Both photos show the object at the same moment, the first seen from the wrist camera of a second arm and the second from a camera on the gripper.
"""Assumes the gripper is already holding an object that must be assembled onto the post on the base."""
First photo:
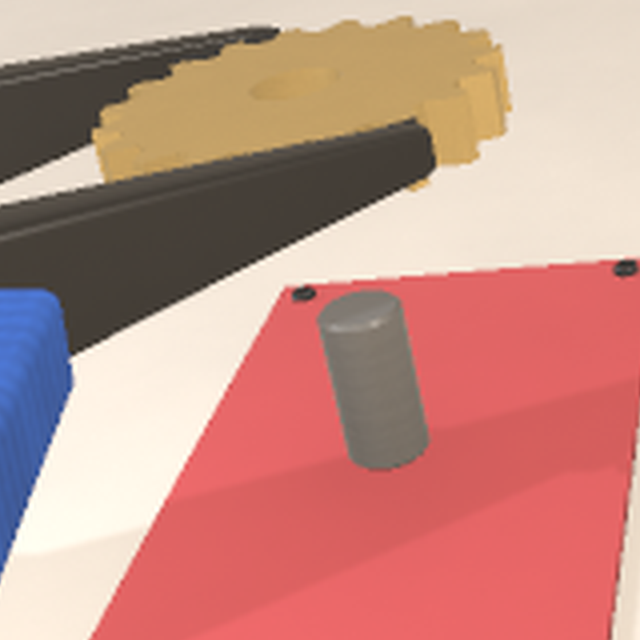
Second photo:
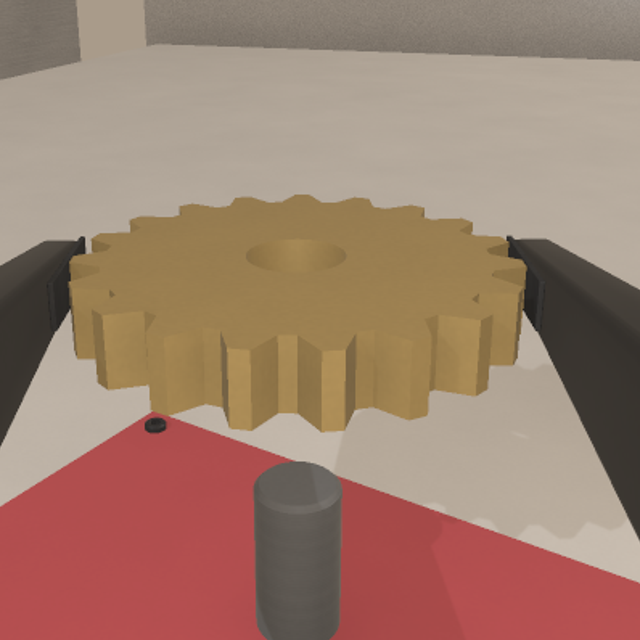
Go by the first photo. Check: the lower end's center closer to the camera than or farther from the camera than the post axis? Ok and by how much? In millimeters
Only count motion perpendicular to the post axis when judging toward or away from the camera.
0 mm
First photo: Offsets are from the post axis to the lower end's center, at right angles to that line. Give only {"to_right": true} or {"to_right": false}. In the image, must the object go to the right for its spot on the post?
{"to_right": true}
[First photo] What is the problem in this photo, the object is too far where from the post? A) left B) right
A
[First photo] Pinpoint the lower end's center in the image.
(307, 144)
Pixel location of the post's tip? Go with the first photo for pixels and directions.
(358, 307)
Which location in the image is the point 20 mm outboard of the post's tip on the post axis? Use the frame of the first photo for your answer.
(331, 182)
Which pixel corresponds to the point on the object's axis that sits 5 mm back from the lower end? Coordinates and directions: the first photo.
(300, 111)
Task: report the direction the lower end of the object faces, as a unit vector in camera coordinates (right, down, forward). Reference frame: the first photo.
[0.15, 0.87, 0.46]
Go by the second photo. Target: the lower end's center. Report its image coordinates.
(296, 320)
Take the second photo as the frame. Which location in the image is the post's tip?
(297, 482)
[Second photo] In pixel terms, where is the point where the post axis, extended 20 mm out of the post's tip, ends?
(297, 357)
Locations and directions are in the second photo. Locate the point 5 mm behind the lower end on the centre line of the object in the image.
(296, 284)
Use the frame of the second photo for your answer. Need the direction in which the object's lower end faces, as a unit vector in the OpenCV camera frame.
[0.01, 0.95, 0.32]
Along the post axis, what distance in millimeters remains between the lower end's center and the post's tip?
26 mm
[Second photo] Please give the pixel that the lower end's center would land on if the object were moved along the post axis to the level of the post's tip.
(296, 491)
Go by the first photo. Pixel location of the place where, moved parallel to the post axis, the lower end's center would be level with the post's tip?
(344, 311)
